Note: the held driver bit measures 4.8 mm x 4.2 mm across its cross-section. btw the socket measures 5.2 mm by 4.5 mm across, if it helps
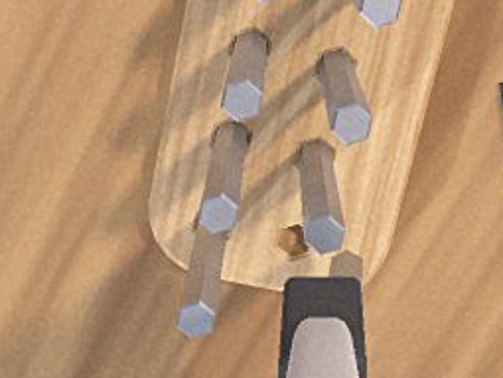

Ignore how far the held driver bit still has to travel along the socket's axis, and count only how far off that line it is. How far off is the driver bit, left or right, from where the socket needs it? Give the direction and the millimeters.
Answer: 6.9 mm right
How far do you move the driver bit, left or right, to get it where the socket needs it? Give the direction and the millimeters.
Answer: 6.9 mm left
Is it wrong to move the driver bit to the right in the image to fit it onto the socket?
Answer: Yes
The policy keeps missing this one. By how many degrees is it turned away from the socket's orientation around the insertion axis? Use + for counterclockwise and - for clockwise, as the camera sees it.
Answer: 13.0°
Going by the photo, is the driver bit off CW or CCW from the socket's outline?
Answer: It's off 13.0° CCW.
